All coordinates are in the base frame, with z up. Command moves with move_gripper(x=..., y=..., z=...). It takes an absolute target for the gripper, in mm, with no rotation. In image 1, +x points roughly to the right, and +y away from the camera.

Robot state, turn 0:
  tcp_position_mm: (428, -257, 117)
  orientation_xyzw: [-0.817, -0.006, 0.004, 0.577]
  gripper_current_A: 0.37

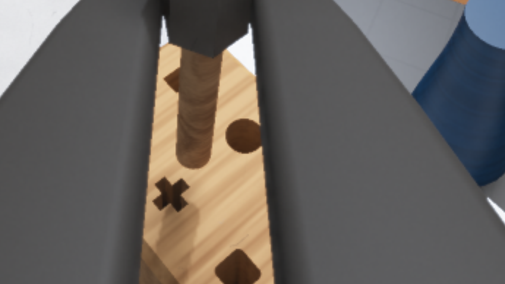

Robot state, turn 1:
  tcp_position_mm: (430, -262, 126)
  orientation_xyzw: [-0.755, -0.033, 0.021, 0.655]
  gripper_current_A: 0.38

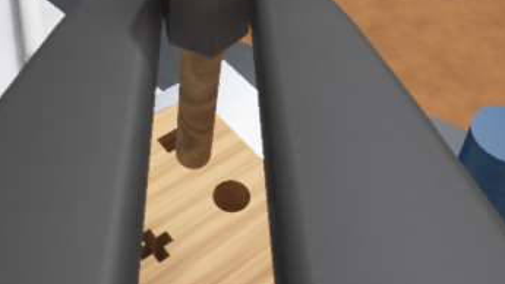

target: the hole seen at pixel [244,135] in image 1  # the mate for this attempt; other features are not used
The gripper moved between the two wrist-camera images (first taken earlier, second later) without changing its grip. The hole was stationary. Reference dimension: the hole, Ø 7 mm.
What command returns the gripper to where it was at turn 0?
move_gripper(x=428, y=-257, z=117)
